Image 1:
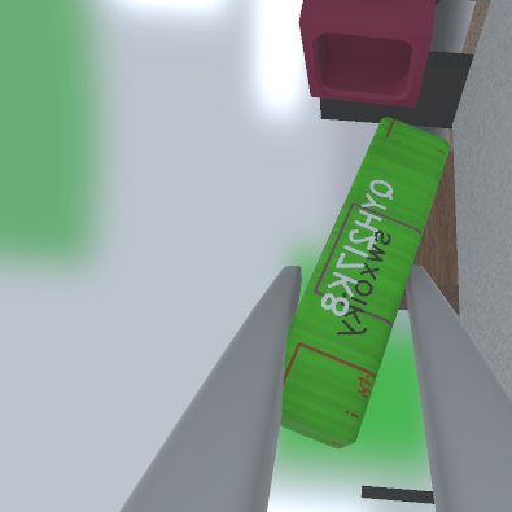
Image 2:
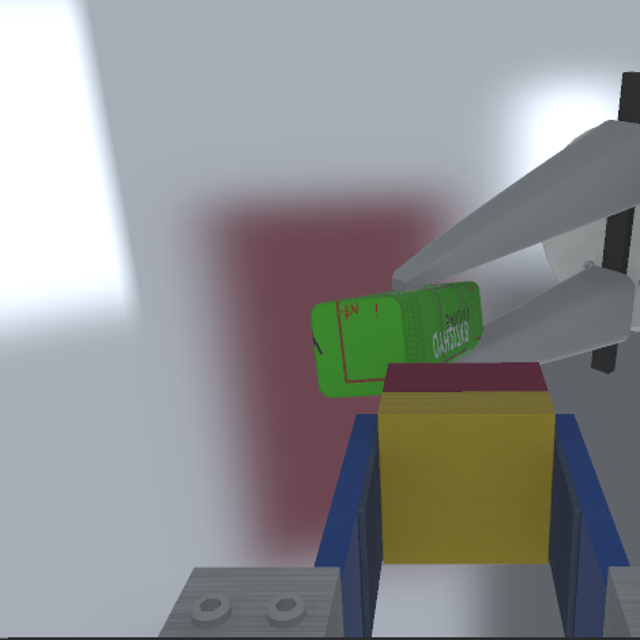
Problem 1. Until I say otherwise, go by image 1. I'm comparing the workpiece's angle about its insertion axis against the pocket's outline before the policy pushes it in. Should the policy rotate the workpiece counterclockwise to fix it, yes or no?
Yes.
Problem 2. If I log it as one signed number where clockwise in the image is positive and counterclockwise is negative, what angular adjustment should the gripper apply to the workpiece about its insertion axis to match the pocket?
-8°
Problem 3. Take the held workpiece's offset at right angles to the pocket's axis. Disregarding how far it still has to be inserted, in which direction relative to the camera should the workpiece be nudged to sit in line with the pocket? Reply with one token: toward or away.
toward
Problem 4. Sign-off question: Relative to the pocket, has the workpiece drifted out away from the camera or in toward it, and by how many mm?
Out away from the camera, 22.5 mm
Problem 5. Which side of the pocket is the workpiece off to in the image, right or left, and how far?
Right, 14.5 mm
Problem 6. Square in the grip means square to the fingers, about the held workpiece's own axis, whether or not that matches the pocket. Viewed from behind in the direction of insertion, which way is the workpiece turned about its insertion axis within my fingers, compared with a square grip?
Clockwise
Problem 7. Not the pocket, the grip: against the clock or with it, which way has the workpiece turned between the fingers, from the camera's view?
with
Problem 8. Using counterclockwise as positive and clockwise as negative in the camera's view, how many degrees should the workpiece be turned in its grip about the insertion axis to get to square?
+12°
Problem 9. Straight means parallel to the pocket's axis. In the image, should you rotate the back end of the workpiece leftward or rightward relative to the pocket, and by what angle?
Rightward, 12°
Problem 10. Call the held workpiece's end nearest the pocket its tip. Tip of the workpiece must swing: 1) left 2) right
1
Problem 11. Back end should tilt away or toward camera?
away
